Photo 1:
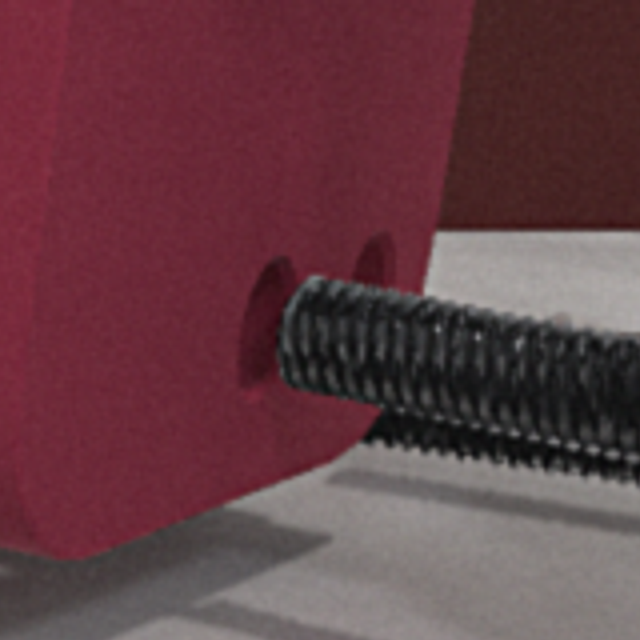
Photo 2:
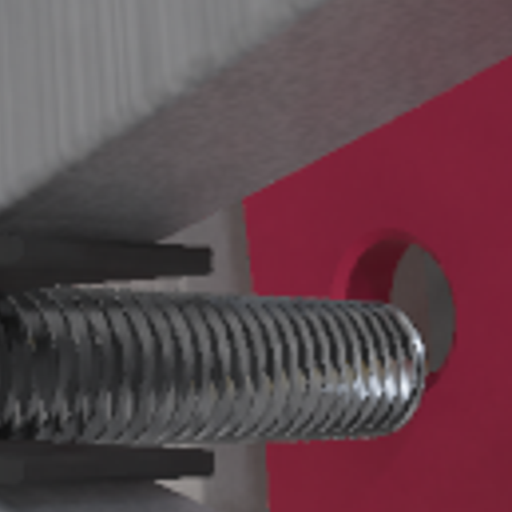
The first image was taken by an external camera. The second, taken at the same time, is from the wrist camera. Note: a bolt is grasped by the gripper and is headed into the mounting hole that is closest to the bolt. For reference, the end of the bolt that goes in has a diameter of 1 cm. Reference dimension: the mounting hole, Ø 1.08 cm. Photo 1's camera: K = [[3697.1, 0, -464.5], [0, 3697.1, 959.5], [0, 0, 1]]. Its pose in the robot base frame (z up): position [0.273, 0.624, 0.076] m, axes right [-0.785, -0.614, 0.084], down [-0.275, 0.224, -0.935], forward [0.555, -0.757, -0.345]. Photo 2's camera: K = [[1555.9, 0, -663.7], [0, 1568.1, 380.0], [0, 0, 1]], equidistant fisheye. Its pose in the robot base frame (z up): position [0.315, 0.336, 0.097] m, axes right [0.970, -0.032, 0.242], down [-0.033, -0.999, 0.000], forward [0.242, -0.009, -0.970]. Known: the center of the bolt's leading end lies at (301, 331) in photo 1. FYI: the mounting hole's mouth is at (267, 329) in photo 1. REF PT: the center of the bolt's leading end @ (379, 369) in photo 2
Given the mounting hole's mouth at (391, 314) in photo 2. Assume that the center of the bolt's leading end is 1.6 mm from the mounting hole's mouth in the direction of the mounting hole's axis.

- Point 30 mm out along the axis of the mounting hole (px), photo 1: (615, 392)
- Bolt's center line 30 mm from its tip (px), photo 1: (631, 398)
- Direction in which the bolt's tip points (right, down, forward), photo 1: [-0.76, -0.28, 0.58]
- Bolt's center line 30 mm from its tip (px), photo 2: (94, 367)
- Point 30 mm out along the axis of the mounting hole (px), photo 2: (112, 365)
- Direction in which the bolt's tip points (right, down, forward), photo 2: [0.97, 0.00, 0.25]
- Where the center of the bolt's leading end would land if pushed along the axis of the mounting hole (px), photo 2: (392, 367)
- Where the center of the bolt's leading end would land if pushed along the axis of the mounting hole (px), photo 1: (283, 328)
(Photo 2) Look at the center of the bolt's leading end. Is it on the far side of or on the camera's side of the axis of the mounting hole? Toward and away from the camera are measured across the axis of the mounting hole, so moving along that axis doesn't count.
Far side
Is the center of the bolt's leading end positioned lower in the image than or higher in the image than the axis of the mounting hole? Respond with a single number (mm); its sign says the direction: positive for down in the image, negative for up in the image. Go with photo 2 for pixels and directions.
3.7
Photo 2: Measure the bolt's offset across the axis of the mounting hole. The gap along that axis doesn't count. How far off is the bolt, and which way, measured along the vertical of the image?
3.7 mm toward the bottom
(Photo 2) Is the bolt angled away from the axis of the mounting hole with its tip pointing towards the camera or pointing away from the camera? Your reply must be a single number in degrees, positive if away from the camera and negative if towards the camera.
1
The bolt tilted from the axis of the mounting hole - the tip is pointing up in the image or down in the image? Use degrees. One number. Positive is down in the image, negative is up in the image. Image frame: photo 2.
7
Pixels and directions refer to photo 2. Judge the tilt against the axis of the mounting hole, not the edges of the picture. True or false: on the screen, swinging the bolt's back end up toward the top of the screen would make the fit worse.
True
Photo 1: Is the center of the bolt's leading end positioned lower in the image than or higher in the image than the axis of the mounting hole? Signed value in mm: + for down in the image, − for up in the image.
-0.3
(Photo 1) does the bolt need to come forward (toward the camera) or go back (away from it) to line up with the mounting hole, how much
forward, 3.8 mm
